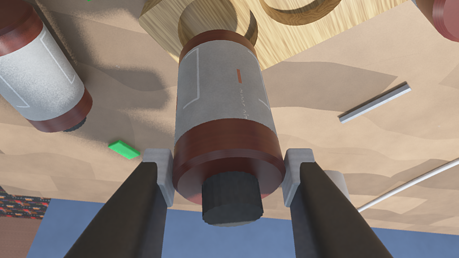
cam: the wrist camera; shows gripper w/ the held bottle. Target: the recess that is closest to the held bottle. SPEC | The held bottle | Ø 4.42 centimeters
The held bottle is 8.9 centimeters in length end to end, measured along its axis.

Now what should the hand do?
Swing the held bottle's back end 5 degrees to the left, pivoting on its leading end. Move the held bottle 6 mm nearer to the camera. Then guide it straight in.
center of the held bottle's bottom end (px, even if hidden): [218, 63]
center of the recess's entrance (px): [218, 34]
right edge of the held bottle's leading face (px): [253, 63]
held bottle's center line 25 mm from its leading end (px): [221, 93]
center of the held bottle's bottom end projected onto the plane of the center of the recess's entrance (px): [219, 43]
